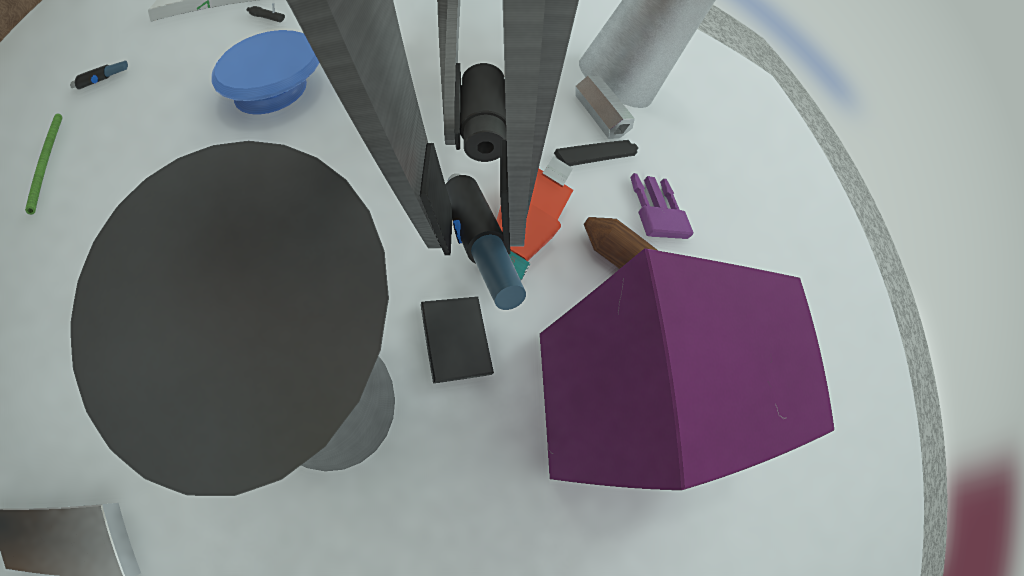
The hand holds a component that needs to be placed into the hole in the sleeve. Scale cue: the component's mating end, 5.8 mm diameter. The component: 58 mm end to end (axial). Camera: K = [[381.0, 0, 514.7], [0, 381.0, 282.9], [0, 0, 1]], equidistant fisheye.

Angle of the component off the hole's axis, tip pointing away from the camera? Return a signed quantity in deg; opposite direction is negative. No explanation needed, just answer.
21

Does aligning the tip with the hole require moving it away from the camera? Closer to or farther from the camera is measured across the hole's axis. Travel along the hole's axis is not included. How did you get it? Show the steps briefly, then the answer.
Tip at [455, 180], hole at [485, 147]
Gap along the axis ≈ 11.2 mm
Pushed straight in, it lands at [456, 157]
Its miss has a component of 9.4 px away from the camera
Scale that way ≈ 2.01 px/mm
Offset = 9.4 / 2.01 = 4.7 mm
So: No

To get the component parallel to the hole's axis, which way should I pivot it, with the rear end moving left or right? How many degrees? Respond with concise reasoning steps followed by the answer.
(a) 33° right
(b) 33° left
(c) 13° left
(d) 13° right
Tip at [455, 180]
50 mm back along its center line: [499, 273]
If it were straight, that would be at [455, 320]
The difference has a component of 44.9 px right
At about 3.94 px/mm, that's 44.9 / 3.94 = 11.4 mm
Its rear end leans asin(11.4 / 50) = 13° that way, so its tip points left
So: c

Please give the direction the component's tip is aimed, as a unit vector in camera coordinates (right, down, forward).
[-0.33, -0.65, 0.69]
